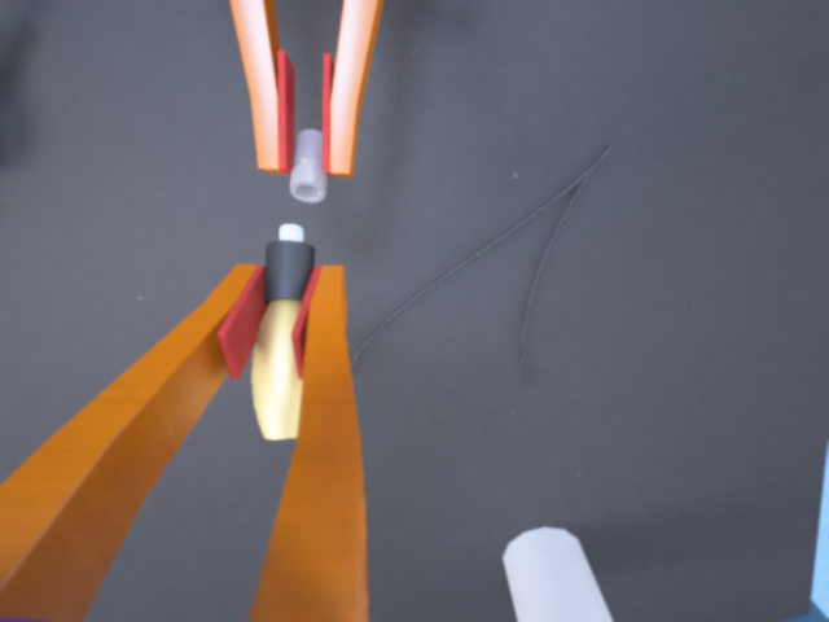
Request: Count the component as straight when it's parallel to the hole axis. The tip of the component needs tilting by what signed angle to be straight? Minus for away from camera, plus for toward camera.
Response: -9.0°

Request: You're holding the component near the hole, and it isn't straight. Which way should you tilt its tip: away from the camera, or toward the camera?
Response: away

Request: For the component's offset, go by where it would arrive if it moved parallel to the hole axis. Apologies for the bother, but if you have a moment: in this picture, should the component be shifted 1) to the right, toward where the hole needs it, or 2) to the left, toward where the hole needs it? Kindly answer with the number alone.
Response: 1

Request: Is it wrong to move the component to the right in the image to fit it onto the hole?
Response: No

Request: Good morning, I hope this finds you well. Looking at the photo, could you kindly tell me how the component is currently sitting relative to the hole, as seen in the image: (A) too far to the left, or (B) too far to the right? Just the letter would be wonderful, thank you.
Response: A

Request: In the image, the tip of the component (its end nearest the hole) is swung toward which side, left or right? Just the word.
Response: left

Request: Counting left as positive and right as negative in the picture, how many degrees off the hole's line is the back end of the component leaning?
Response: -4.0°

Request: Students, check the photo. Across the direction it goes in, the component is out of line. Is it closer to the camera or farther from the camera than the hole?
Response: Closer

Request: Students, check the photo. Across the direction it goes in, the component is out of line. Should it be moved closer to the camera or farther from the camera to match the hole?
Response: Farther

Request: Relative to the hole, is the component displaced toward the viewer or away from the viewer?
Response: Toward the viewer
